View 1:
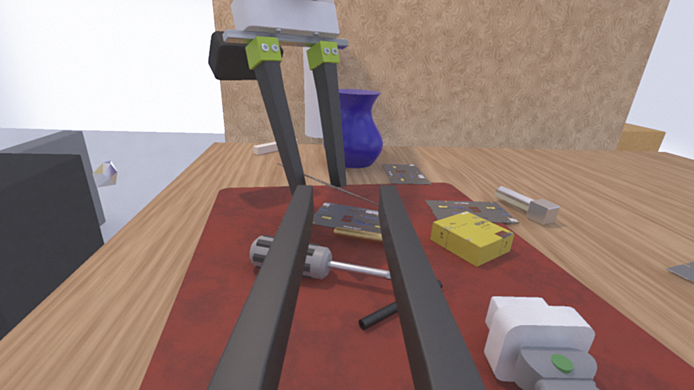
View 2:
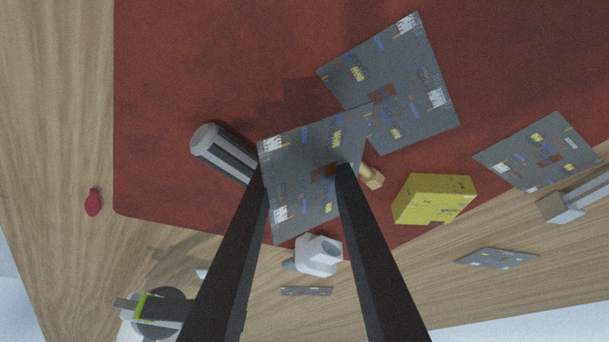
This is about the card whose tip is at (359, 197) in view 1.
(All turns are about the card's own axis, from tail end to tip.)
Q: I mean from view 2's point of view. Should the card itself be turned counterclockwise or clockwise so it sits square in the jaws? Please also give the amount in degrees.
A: Clockwise, 28°
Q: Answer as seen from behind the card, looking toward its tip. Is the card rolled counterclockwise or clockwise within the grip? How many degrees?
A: Counterclockwise, 28°
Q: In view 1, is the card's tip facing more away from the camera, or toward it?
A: Toward
